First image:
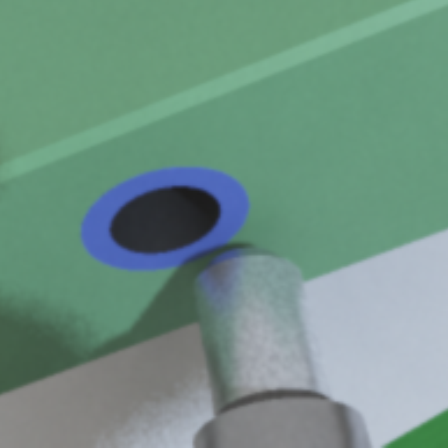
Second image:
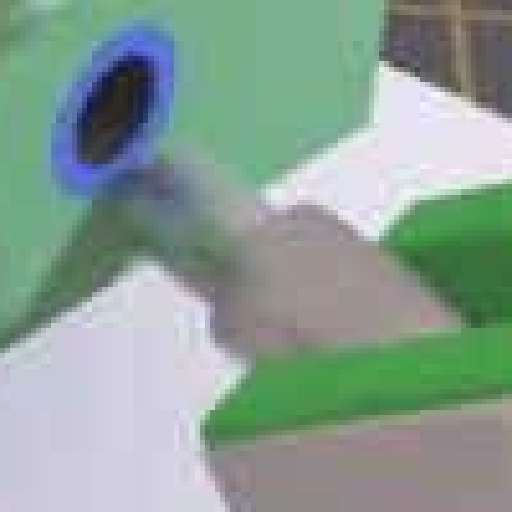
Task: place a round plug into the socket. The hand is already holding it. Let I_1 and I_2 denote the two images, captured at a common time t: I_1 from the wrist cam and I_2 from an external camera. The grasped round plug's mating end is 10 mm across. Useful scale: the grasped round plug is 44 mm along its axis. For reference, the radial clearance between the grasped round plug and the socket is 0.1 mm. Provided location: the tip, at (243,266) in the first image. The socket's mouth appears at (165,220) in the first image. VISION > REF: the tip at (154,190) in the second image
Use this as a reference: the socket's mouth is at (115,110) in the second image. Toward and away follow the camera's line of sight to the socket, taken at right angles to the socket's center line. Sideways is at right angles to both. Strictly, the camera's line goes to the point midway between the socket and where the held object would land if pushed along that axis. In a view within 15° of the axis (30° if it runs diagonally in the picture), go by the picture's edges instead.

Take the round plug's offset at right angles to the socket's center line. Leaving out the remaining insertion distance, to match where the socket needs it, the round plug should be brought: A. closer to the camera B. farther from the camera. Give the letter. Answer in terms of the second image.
A

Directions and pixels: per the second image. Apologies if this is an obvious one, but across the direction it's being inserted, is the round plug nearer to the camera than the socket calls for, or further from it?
further

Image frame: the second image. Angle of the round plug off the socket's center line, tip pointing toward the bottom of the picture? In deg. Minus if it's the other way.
-5

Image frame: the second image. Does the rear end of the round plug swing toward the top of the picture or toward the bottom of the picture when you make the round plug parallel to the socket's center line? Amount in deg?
Up, 5°

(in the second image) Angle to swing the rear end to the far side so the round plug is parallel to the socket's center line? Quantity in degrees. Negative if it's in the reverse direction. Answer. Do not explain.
4

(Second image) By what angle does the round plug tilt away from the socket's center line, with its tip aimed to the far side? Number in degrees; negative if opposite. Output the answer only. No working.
4

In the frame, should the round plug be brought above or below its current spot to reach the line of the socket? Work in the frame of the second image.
Above

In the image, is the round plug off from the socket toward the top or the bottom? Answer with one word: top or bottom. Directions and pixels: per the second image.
bottom

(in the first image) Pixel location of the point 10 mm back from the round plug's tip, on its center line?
(267,382)

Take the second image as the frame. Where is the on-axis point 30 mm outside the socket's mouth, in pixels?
(416,286)

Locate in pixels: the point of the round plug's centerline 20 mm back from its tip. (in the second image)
(328,321)

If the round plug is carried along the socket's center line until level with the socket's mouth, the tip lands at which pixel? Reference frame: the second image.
(140,181)

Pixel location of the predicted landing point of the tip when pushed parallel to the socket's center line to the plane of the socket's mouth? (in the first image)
(239,251)

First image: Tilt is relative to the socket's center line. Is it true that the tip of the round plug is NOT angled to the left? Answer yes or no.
yes

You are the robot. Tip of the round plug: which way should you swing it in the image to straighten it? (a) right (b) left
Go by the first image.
b
